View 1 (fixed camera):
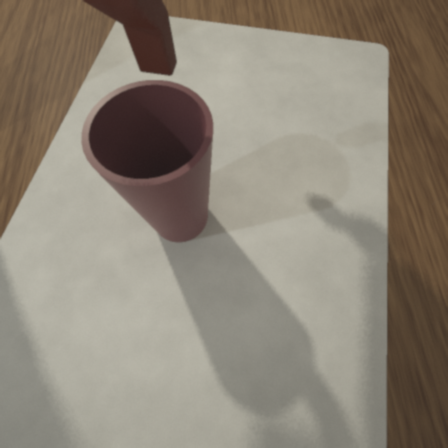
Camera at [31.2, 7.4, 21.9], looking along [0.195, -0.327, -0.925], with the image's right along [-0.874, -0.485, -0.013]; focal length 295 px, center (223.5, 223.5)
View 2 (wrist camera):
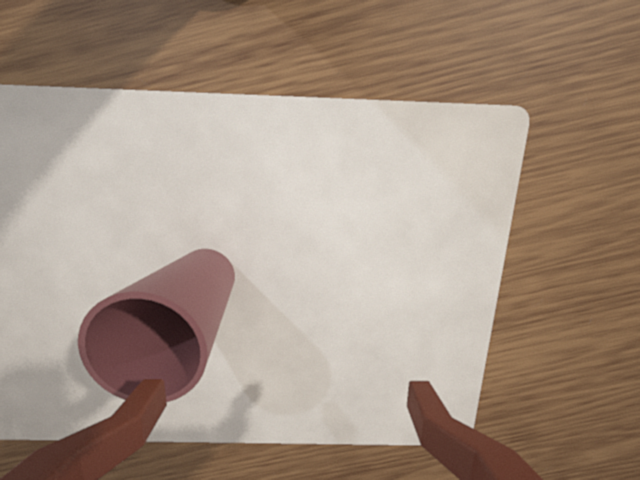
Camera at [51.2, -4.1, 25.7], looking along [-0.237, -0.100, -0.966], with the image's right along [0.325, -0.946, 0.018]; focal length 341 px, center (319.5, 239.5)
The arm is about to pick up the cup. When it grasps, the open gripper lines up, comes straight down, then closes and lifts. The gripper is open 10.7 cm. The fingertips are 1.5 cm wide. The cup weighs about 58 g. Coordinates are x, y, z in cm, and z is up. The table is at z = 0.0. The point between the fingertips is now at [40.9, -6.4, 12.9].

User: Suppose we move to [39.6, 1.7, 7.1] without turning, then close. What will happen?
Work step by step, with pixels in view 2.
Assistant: Open fingertips: [65, 307] and [248, 309]
Their height above the table: 7.1 cm
Way in: clear.
The fingers overlap it by 3.4 cm from their tips.
Width at the pads: 5.9 cm
Once gripped, the pads press on it about 5° from head-on.
Weight: about 58 g
Center of mass: [183, 303], 0.6 cm horizontally from the middle of where it's gripped
The pads can hold that.
Answer: It's held firmly, and lifts cleanly.
